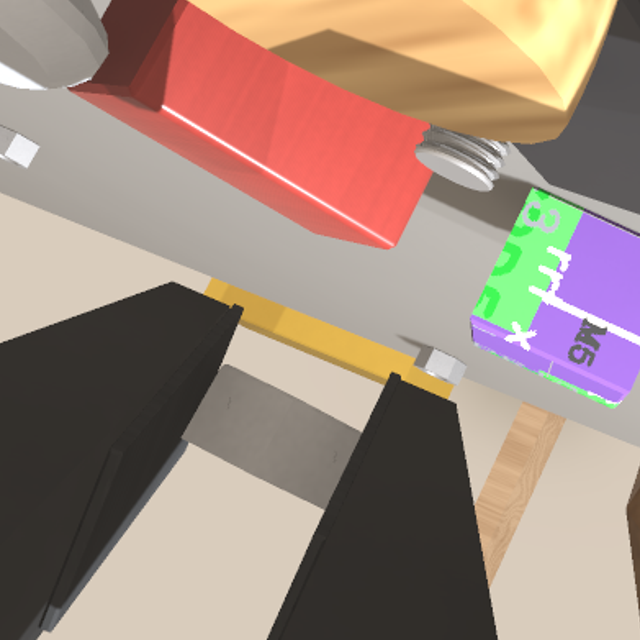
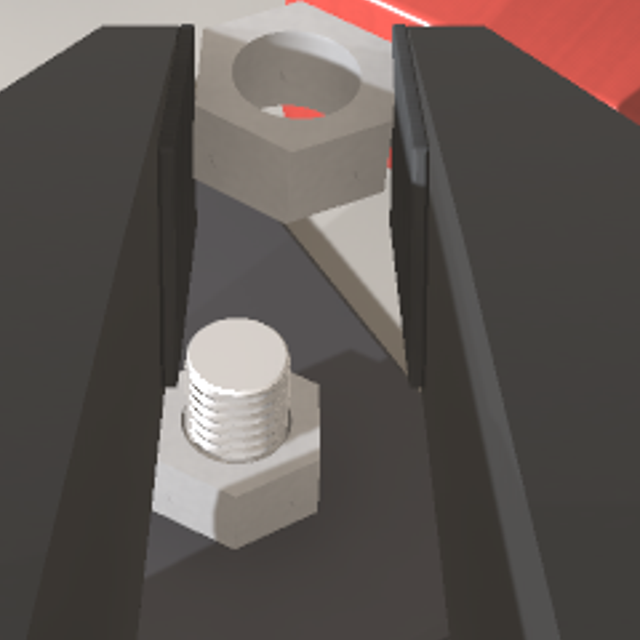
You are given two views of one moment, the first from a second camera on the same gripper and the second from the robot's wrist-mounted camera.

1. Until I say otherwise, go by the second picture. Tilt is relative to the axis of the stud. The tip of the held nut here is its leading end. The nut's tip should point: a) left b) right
b
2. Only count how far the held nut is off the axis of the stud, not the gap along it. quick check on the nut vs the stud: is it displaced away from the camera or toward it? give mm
toward the camera, 2 mm
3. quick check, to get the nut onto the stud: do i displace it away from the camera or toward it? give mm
away from the camera, 2 mm
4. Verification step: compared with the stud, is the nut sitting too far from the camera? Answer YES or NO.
NO
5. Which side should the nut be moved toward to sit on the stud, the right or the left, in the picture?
left
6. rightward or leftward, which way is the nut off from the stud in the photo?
rightward
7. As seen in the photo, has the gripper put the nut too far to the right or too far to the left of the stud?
It has put it too far to the right.
